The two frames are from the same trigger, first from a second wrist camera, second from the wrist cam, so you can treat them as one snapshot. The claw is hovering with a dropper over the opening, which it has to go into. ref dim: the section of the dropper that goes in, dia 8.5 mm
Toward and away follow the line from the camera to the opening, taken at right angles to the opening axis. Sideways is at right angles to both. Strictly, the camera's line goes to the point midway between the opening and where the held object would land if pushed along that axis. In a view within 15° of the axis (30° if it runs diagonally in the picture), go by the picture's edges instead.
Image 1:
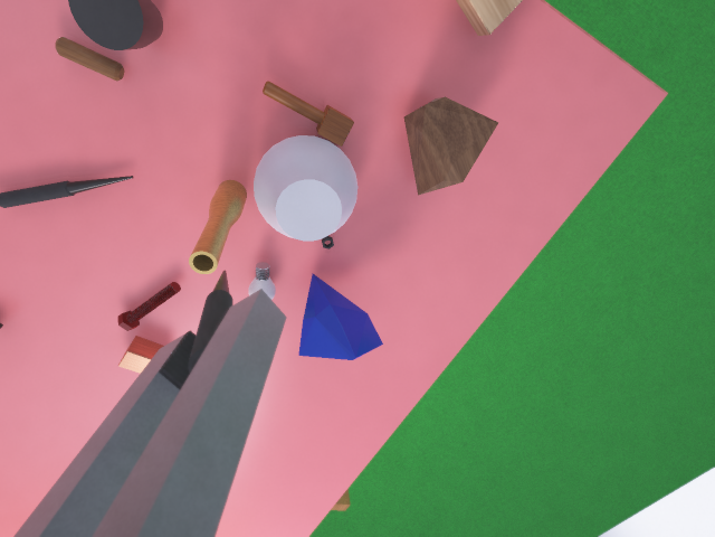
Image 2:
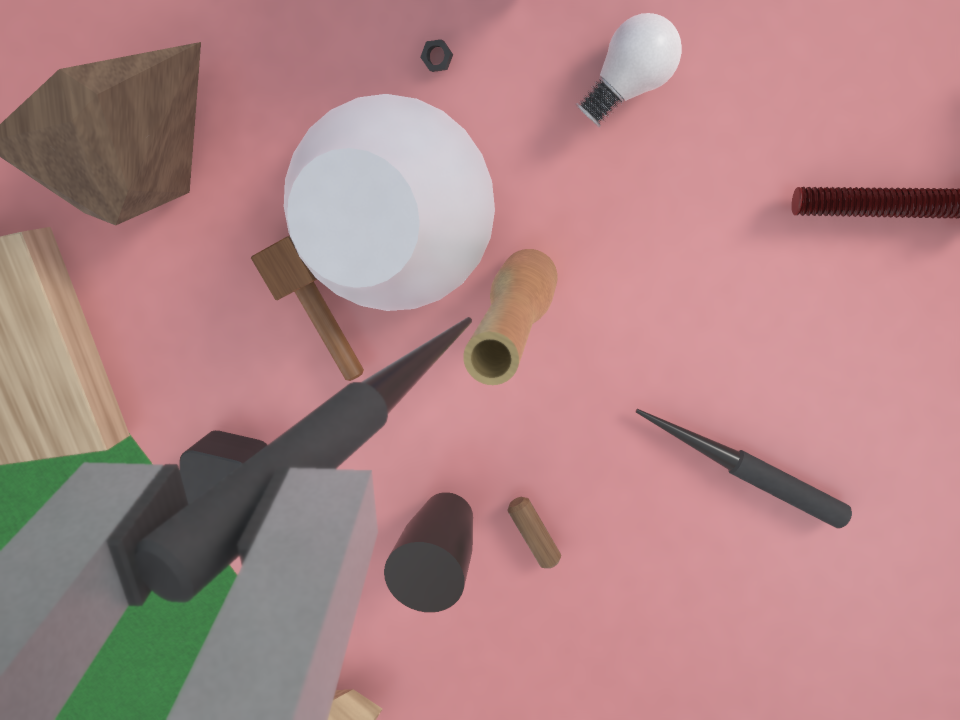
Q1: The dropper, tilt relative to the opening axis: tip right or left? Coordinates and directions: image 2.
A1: Right
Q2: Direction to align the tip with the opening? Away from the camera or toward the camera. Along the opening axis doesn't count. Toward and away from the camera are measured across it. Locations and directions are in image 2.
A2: Away
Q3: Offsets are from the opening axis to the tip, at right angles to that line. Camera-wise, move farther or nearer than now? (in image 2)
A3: Farther
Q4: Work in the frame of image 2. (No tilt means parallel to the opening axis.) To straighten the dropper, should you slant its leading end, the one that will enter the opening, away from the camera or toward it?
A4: away
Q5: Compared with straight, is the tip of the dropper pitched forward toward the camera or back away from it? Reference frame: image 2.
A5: The tip is pitched forward toward the camera.
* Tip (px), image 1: (224, 271)
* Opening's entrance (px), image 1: (203, 263)
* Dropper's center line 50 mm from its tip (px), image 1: (218, 307)
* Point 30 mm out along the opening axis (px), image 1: (188, 298)
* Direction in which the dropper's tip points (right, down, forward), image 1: [-0.28, -0.25, 0.93]
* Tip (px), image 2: (469, 320)
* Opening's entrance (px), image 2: (491, 358)
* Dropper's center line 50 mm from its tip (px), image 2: (346, 421)
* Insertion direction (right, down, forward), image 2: [0.16, -0.31, 0.94]
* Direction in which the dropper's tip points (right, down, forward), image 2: [0.43, -0.41, 0.80]
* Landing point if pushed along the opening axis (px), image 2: (470, 318)
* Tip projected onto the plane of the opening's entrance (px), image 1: (225, 270)
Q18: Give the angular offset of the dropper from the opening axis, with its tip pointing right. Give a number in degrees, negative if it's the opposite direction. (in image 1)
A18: -1
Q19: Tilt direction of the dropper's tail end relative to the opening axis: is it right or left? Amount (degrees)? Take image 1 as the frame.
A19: Right, 1°
